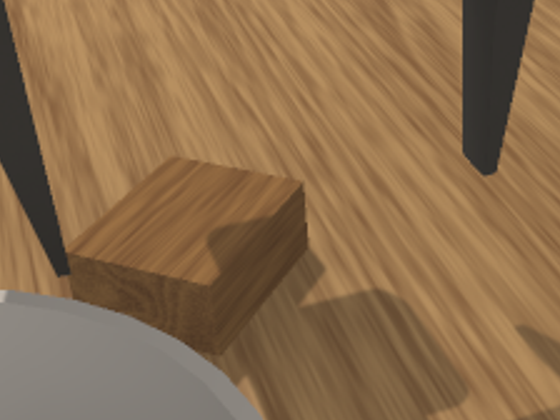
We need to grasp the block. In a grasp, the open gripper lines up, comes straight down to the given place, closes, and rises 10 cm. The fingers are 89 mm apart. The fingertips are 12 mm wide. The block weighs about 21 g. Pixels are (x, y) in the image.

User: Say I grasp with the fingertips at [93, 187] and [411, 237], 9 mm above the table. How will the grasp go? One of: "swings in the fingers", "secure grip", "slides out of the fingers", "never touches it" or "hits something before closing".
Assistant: secure grip
